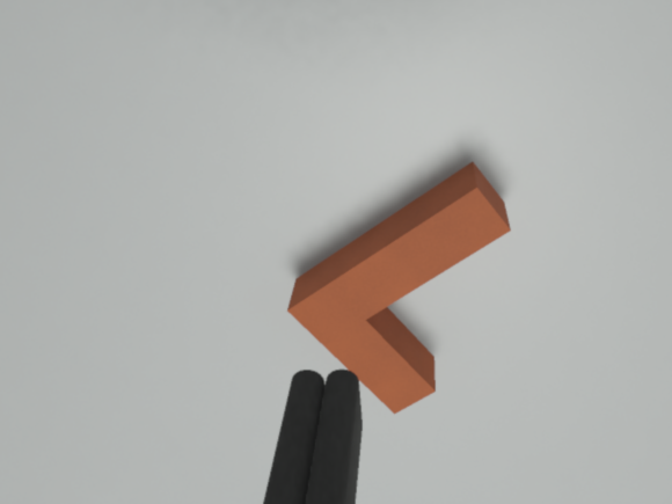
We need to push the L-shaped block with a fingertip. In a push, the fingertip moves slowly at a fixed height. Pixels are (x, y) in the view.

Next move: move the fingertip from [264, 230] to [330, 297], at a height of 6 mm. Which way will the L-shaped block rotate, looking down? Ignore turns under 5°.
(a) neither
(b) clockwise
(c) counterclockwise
c
